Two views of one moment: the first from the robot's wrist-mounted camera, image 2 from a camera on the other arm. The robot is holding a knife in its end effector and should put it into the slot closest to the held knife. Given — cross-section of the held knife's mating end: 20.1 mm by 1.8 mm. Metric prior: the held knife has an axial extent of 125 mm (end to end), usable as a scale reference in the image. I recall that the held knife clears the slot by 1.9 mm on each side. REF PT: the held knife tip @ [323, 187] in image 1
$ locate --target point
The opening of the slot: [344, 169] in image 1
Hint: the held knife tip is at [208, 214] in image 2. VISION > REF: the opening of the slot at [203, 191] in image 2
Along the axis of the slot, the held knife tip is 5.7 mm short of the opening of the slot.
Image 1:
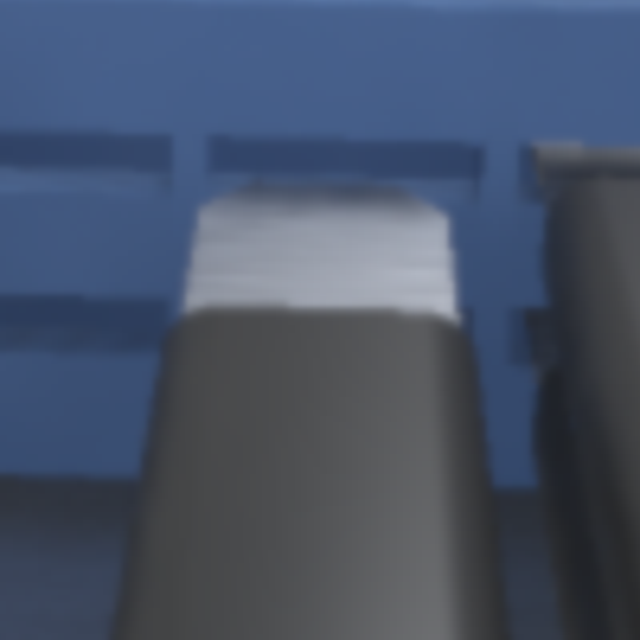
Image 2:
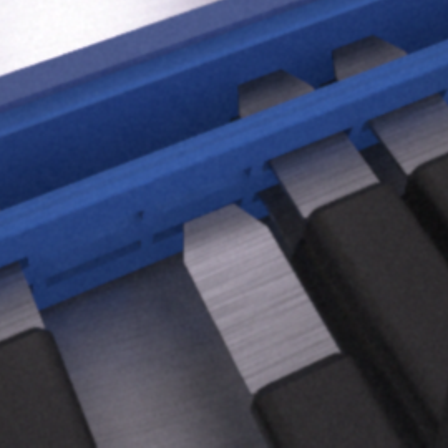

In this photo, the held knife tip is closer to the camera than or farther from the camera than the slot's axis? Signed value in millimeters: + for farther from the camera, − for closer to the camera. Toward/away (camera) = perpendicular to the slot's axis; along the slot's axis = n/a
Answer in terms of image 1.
-0.5
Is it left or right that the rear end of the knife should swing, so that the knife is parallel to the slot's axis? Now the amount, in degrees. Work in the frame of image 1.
0°
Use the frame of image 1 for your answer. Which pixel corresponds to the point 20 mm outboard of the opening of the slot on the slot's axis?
[344, 256]
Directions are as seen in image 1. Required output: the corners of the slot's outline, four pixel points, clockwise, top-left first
[207, 135], [483, 142], [480, 203], [206, 196]
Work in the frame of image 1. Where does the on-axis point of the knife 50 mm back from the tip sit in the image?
[316, 459]
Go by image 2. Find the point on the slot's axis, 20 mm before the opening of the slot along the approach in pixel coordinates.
[247, 269]
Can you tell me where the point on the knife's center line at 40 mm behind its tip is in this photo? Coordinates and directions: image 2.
[303, 388]
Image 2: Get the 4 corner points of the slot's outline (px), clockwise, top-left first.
[156, 204], [252, 166], [248, 178], [155, 216]
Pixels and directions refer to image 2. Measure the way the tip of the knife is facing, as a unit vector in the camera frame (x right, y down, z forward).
[-0.39, -0.74, 0.55]
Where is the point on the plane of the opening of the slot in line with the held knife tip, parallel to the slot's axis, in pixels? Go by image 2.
[196, 193]
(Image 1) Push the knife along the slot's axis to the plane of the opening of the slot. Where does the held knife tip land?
[324, 164]
